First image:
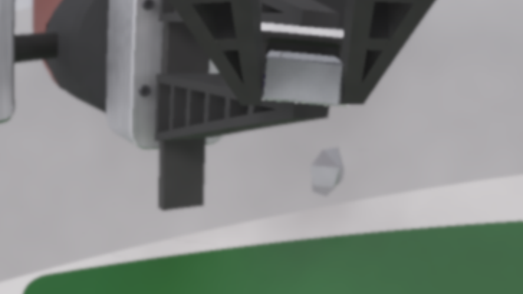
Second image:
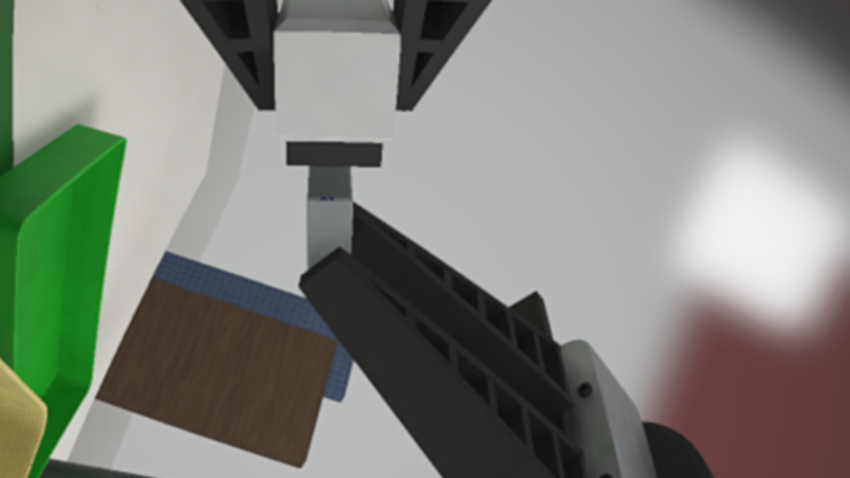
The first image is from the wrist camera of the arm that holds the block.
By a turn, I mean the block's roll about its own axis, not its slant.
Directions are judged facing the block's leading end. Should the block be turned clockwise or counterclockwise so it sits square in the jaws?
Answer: Clockwise
